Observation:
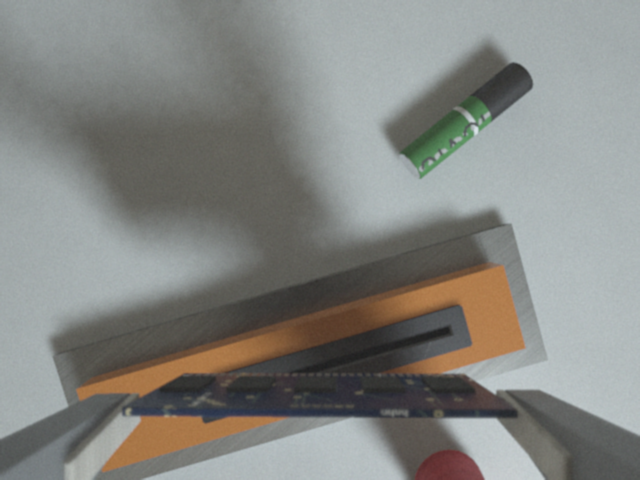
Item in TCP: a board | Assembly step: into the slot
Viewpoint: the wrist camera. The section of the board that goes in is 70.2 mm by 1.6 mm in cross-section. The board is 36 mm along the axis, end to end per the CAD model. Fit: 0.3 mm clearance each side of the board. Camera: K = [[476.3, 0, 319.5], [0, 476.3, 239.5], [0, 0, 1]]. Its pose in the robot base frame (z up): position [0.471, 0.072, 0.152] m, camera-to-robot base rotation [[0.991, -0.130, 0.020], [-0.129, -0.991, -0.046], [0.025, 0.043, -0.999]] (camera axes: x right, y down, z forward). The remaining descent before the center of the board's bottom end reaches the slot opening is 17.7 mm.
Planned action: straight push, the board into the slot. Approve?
Not yet. Tilt the board's back end 3 deg right and 9 deg to the far side, pivoting on its leading end. Roll it 16 deg counterclockwise, as seen from its back end. Shift the board 3 mm right and 3 mm to the far side. Then push it straight in.
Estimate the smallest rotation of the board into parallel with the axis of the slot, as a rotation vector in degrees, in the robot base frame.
[9, 3, 0]
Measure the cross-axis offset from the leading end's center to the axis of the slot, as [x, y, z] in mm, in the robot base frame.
[3.0, -2.8, 0.0]
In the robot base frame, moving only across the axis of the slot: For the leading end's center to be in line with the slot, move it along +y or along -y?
-y
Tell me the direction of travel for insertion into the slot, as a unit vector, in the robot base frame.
[0.00, 0.00, -1.00]
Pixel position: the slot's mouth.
[332, 364]
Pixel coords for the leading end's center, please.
[323, 376]
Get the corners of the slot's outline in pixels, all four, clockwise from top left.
[216, 394], [446, 327], [448, 334], [218, 401]
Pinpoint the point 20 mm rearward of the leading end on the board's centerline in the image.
[320, 393]
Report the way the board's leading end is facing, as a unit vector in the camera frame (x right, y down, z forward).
[0.04, 0.10, 0.99]
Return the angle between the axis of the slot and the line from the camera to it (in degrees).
17
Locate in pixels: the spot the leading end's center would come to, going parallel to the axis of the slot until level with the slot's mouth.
[321, 356]
